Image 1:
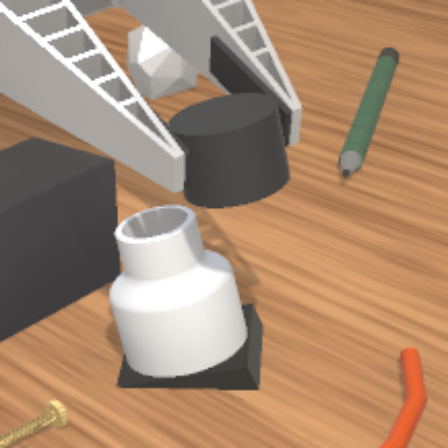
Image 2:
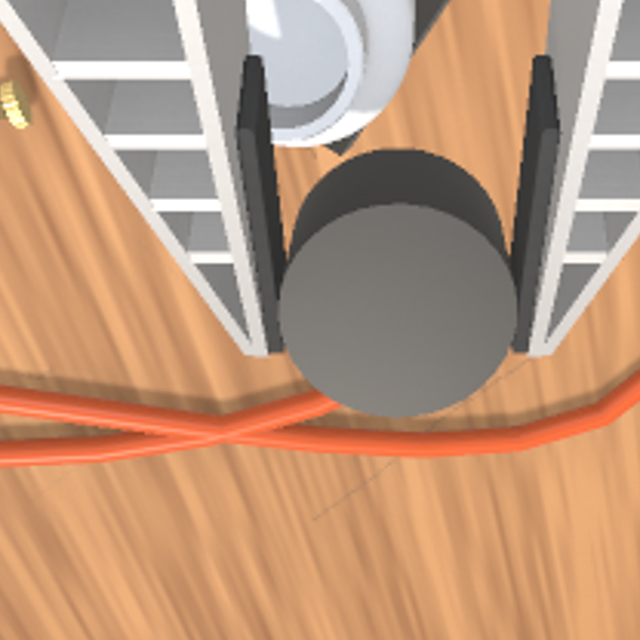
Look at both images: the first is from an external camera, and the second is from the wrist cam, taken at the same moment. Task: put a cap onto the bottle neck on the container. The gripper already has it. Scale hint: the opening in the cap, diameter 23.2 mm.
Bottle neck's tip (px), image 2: [277, 60]

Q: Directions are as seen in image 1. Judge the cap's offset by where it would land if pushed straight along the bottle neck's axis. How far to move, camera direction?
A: 13.4 mm away from the camera.
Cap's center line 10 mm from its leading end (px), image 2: [398, 281]
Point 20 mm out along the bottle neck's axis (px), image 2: [257, 103]
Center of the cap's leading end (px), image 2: [398, 248]
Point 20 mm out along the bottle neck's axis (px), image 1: [136, 153]
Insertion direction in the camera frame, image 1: [0.25, 0.87, 0.43]
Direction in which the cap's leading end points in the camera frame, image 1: [0.23, 0.87, 0.44]
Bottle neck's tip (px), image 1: [154, 222]
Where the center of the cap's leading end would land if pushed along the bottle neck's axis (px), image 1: [245, 220]

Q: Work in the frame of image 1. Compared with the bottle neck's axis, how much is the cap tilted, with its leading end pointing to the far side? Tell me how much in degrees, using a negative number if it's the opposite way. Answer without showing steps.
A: 0
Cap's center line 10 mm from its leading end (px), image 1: [229, 148]

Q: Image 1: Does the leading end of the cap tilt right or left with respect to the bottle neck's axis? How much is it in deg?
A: 1 degree left
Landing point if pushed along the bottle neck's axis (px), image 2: [399, 220]
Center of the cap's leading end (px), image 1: [237, 185]
